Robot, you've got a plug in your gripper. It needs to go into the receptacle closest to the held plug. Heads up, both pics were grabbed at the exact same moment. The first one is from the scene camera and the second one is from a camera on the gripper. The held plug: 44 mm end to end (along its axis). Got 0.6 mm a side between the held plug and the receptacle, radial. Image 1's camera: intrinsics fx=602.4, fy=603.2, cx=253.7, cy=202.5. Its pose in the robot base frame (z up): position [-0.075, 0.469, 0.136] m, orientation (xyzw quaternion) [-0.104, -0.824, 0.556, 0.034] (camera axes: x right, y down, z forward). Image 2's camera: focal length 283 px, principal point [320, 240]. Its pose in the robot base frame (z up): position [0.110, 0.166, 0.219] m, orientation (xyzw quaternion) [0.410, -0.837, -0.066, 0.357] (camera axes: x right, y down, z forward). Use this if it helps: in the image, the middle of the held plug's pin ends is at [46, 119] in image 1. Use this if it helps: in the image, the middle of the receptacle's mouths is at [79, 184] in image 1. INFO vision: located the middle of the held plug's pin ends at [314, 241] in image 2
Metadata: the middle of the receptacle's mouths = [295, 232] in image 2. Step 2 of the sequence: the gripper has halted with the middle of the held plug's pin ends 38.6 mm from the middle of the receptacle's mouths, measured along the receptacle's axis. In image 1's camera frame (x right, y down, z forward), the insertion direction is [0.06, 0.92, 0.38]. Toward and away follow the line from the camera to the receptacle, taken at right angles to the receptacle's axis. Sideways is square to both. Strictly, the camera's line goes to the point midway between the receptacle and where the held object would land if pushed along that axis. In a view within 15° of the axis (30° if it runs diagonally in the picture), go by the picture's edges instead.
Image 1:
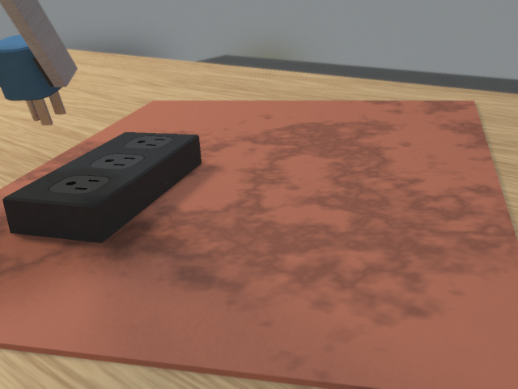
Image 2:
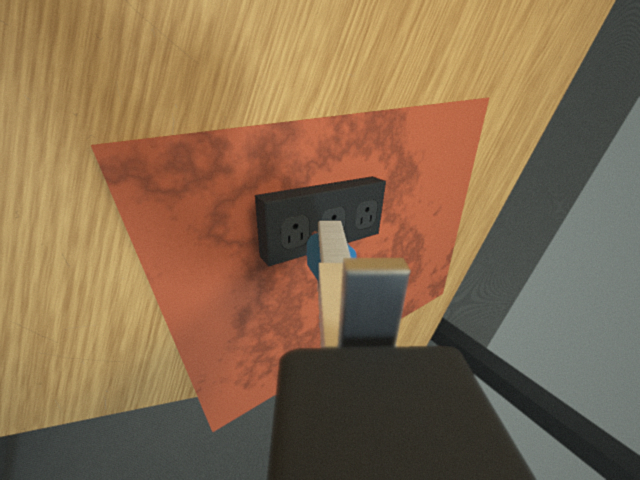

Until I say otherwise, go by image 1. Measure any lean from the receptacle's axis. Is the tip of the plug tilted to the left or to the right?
The tip is tilted to the right.

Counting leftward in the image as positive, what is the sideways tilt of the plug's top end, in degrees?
9°

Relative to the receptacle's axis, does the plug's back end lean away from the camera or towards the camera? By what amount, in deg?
Towards, 8°

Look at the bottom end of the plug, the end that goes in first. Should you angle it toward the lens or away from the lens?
toward
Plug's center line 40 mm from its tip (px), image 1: [19, 48]
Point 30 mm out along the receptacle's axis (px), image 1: [70, 133]
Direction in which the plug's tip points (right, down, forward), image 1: [0.16, 0.83, 0.54]
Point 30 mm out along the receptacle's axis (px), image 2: [313, 246]
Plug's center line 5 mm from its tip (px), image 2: [317, 243]
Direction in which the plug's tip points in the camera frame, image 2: [-0.36, -0.41, 0.84]
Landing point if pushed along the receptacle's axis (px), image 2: [290, 222]
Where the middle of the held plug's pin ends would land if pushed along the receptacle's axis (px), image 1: [59, 185]

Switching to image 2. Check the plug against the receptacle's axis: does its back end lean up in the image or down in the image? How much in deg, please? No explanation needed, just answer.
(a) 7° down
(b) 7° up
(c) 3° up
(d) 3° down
a
